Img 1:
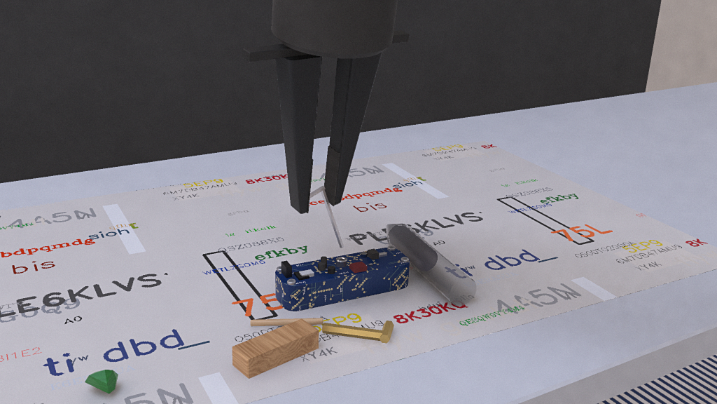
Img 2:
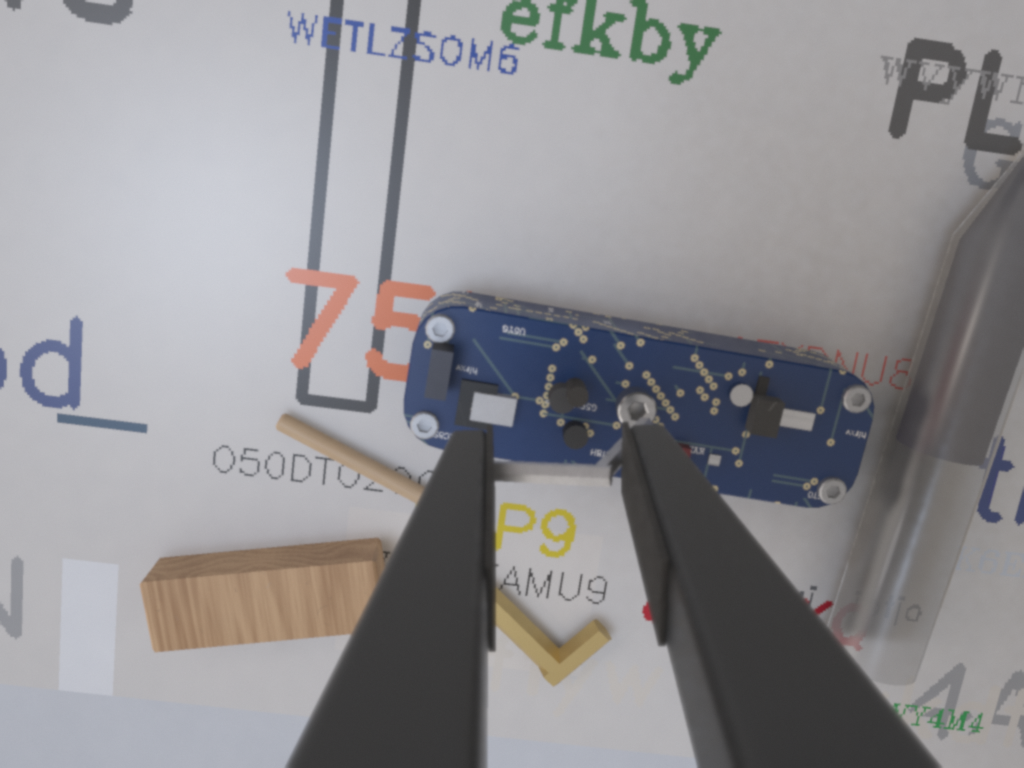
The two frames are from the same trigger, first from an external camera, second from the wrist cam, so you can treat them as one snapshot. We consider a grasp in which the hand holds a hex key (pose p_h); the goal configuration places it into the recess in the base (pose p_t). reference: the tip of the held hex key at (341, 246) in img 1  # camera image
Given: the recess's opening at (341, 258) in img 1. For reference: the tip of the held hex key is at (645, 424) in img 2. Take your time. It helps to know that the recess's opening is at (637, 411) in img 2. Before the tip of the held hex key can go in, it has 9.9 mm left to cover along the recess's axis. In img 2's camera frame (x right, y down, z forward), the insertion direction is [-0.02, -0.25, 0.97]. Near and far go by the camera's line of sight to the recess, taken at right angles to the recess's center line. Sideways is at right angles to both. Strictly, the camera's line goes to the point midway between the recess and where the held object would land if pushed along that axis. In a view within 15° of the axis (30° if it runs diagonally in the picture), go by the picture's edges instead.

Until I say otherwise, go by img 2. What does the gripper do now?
Swing the hex key's rear end 12° right and 14° away from the camera, pivoting on its tip. Turn it 12° clockwise, as seen from its rear end. Then slide it straight in.
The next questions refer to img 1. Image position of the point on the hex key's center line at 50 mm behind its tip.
(322, 189)
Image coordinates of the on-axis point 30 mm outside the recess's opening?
(342, 222)
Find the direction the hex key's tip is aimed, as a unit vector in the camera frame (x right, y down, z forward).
[0.28, 0.86, 0.43]
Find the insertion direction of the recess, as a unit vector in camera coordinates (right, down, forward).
[-0.03, 0.93, 0.37]
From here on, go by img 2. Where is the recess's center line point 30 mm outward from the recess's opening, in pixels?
(661, 455)
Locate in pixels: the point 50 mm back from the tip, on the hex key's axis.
(600, 475)
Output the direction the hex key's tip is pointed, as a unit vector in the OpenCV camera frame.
[0.27, -0.12, 0.96]
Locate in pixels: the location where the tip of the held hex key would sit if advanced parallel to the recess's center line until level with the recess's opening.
(638, 411)
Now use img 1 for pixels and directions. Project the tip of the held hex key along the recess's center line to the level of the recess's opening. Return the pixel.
(341, 258)
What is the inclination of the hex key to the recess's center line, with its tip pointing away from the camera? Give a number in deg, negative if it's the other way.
4
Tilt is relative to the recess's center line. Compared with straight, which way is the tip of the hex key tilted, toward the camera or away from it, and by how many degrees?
Away from the camera, 4°
